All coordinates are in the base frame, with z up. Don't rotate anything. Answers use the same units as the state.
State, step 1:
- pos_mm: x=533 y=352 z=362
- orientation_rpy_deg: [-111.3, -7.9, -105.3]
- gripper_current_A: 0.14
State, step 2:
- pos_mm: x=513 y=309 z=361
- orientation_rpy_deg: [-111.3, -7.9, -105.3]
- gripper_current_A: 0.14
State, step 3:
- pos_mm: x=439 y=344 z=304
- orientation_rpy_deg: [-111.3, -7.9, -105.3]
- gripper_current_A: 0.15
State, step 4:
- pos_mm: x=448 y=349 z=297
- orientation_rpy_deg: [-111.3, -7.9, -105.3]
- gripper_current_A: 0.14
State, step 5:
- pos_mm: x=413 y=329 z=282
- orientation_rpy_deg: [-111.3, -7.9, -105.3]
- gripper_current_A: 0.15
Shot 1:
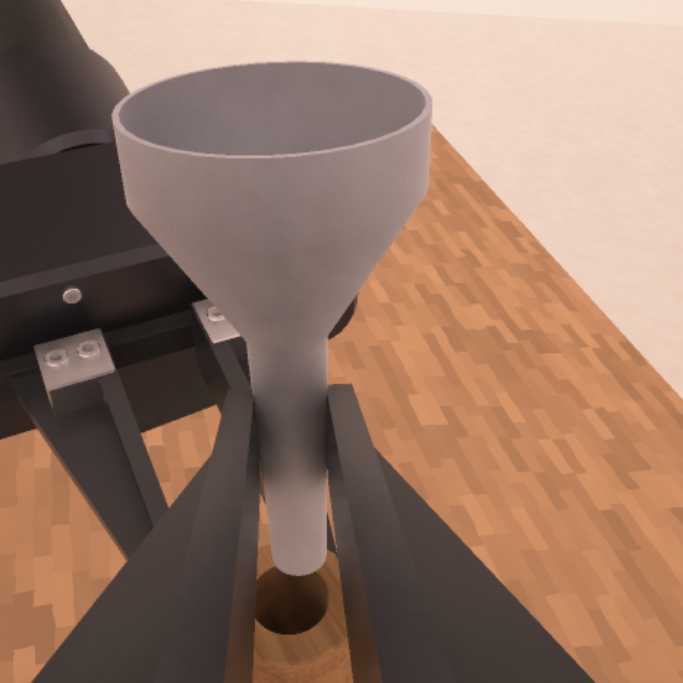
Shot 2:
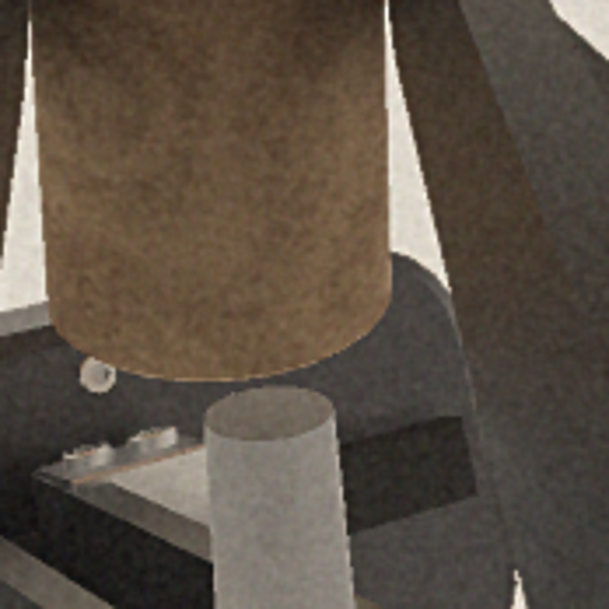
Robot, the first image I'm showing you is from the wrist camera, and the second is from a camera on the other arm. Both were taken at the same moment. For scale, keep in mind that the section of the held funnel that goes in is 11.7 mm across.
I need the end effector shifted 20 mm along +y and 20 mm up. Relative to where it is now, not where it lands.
x=0 y=20 z=20
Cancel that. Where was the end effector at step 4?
x=448 y=349 z=297
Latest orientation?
[-111.3, -7.9, -105.3]
